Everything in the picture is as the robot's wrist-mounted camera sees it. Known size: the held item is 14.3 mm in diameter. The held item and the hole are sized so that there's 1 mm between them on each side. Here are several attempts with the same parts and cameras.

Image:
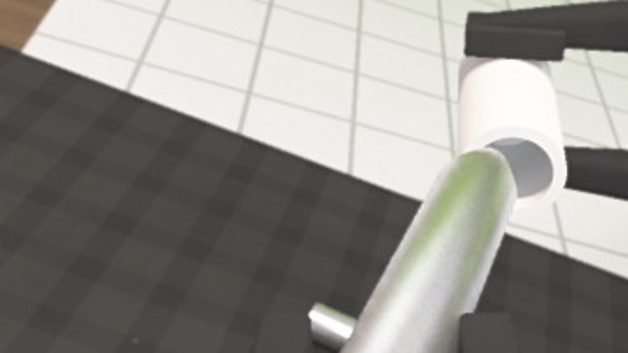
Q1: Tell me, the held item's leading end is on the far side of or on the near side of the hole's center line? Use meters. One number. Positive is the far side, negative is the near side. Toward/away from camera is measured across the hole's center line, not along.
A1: -0.0069
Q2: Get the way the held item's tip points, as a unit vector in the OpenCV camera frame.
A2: [0.27, -0.50, 0.82]

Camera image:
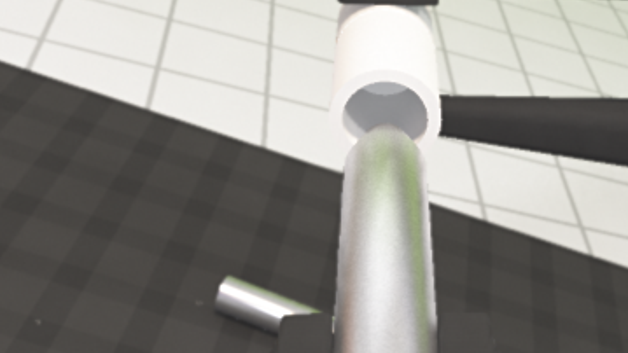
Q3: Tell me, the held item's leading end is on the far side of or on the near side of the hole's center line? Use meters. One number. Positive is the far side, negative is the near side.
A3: 0.0000
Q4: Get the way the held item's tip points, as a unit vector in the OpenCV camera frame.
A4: [-0.02, -0.59, 0.81]

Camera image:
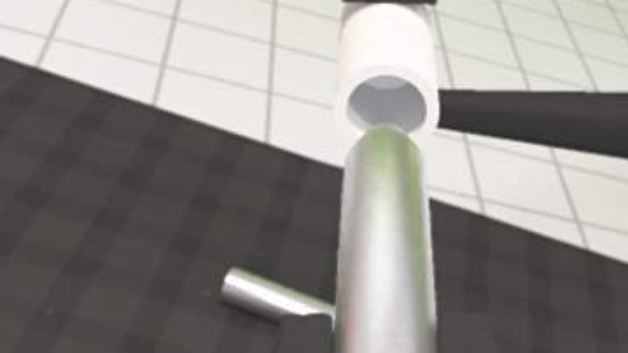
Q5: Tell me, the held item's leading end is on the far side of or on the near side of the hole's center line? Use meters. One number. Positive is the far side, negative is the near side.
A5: -0.0043
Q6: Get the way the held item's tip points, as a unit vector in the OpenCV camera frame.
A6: [-0.02, -0.59, 0.81]

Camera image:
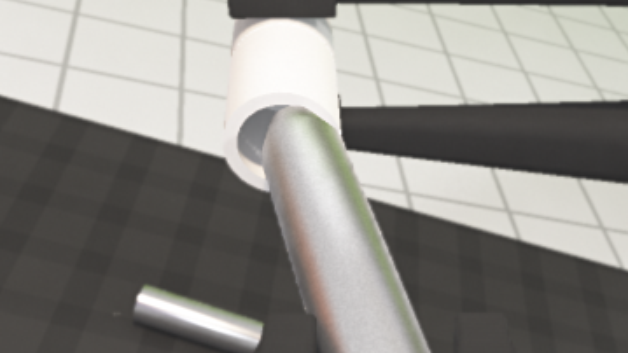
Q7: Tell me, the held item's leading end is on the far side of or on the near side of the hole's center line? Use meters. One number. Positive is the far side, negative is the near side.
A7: -0.0044
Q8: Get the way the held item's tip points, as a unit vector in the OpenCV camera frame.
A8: [-0.28, -0.64, 0.71]

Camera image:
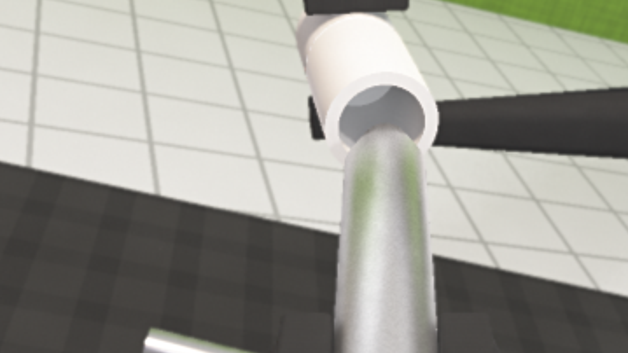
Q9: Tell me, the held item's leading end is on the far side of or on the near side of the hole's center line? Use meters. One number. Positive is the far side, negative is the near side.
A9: +0.0017
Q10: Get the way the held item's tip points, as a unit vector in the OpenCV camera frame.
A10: [-0.02, -0.59, 0.81]

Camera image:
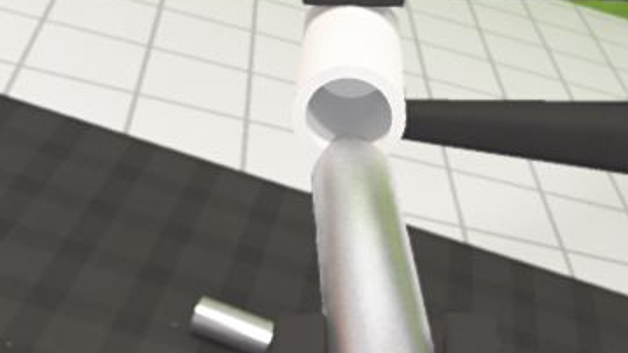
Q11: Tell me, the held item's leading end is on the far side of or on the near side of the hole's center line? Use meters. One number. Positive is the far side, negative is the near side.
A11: +0.0035
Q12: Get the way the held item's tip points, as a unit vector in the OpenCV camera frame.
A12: [-0.13, -0.56, 0.82]

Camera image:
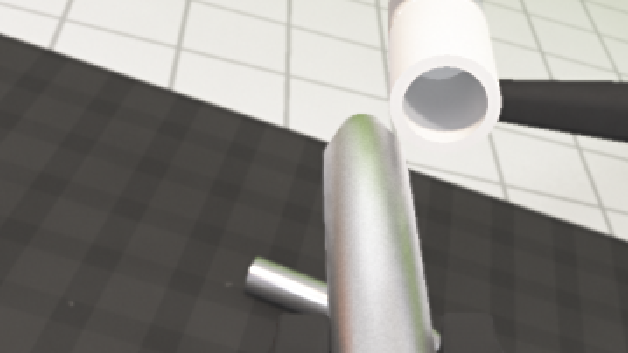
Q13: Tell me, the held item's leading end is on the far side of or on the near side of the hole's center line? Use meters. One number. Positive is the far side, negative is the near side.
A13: -0.0009
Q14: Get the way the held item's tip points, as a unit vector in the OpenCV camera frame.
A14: [-0.09, -0.62, 0.78]

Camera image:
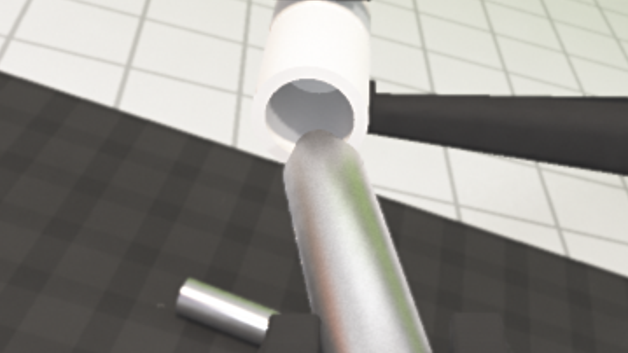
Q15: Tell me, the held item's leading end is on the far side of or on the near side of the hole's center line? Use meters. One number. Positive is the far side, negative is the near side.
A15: +0.0040
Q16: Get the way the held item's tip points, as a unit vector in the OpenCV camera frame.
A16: [-0.22, -0.57, 0.80]
